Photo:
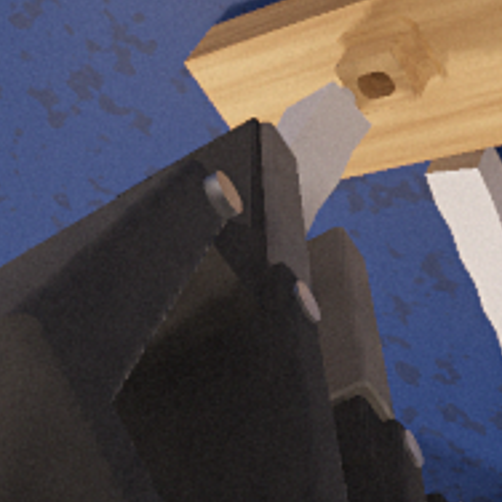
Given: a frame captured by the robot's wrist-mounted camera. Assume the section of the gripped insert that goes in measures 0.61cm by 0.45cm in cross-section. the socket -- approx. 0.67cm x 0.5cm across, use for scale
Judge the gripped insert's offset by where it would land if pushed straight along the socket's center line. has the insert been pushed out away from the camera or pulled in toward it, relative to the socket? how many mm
pushed out away from the camera, 4.8 mm
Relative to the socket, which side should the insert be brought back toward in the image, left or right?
Right
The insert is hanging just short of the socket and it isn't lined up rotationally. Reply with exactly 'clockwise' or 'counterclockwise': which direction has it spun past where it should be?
counterclockwise
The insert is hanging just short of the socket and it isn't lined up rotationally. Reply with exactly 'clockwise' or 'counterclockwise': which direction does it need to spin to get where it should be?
clockwise
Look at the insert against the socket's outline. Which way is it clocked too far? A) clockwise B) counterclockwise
B
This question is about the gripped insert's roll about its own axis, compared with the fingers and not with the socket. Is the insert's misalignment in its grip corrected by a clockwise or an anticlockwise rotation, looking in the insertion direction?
Clockwise
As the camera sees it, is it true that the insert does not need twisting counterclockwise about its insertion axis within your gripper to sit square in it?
Yes
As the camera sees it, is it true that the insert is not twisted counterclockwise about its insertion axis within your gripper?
No
